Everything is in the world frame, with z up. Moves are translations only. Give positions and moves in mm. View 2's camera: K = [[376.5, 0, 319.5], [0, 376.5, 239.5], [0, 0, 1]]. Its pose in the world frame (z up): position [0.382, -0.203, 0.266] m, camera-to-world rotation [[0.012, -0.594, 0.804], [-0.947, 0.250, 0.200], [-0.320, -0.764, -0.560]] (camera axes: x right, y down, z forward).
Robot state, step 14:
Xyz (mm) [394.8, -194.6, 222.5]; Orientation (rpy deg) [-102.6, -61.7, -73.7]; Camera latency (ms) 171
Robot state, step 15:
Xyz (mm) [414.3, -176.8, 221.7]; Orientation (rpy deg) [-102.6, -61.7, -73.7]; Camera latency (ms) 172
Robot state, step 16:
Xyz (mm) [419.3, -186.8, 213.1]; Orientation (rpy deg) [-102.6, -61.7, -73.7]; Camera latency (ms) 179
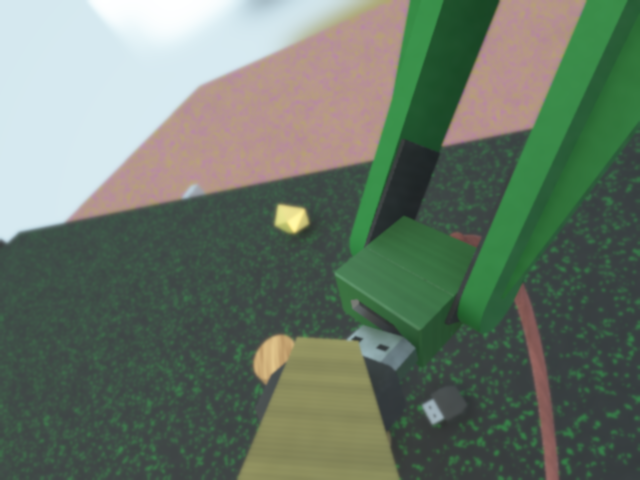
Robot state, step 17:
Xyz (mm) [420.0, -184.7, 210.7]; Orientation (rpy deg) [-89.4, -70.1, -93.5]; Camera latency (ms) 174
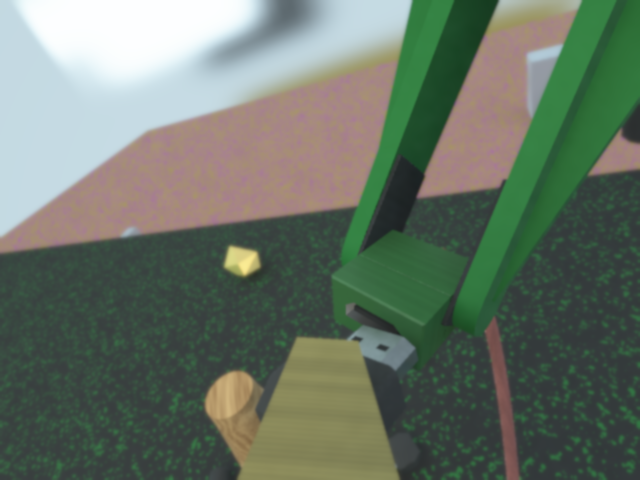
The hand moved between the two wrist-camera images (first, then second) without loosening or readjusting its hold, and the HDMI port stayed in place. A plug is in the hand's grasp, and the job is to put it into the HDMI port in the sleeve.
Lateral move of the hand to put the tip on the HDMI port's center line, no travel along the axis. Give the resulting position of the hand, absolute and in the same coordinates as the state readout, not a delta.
[423.4, -180.8, 210.7]
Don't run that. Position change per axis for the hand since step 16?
[0.7, 2.1, -2.4]
